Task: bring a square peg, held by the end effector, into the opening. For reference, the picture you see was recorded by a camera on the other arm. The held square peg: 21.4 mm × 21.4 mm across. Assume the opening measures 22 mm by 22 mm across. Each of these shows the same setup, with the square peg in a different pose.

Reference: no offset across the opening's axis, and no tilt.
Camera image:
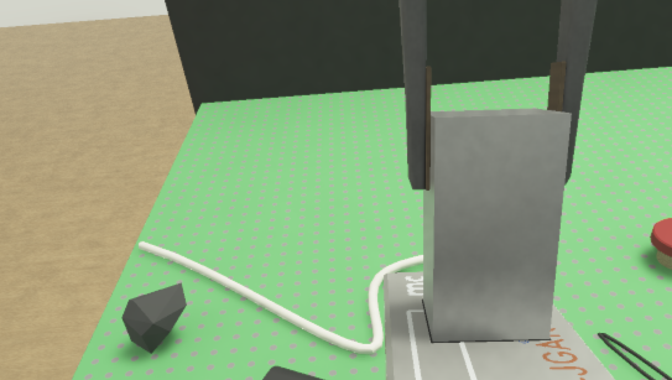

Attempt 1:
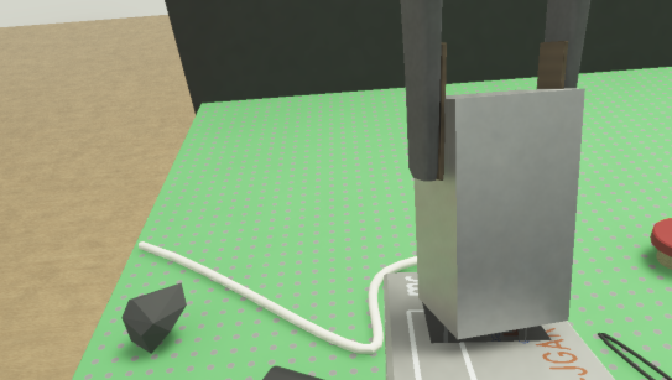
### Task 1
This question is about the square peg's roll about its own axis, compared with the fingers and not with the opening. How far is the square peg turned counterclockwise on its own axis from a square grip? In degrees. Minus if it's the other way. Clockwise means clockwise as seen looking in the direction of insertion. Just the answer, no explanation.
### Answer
-11.6

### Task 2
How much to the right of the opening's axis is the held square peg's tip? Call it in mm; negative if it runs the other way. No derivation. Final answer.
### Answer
1.4

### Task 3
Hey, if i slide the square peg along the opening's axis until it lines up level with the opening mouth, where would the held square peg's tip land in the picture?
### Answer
(487, 323)

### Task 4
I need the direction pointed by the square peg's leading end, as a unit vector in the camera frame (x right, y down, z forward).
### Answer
[0.07, 0.93, 0.36]
